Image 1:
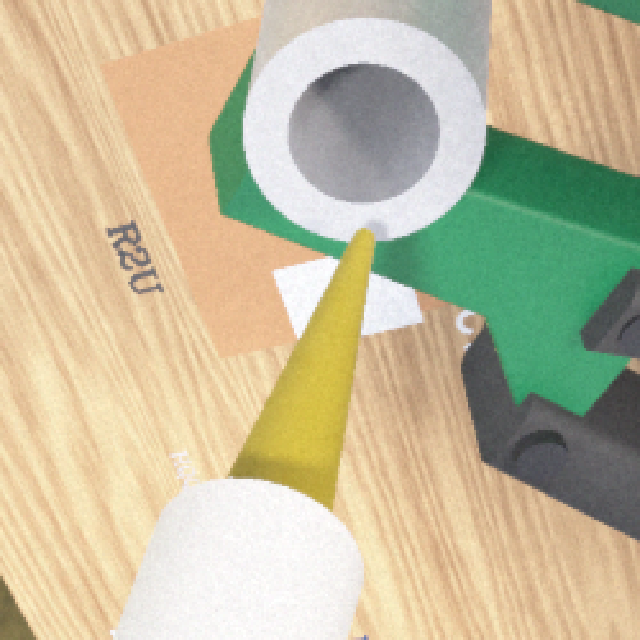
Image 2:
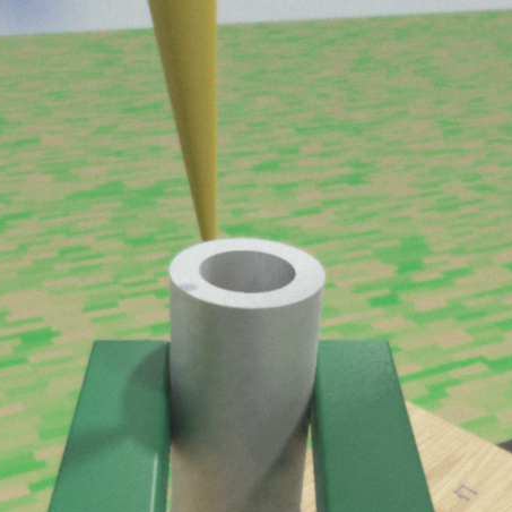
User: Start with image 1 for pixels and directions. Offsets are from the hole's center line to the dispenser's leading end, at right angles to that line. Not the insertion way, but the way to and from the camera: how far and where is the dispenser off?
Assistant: 4.6 mm too far from the camera

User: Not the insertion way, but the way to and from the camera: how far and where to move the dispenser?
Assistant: 4.6 mm closer to the camera

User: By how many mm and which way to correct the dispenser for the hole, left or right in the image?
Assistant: 0.8 mm left

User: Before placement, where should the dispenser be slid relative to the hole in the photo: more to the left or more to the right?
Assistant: It should be slid more to the left.

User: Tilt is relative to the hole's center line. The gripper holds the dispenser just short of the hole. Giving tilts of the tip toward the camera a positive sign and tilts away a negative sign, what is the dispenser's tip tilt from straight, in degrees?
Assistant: +5°

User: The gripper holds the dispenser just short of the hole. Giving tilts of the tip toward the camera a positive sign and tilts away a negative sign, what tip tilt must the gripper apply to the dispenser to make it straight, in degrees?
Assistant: -5°

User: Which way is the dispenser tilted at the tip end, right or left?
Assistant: Right

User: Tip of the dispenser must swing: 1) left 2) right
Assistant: 1

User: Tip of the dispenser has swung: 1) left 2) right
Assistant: 2
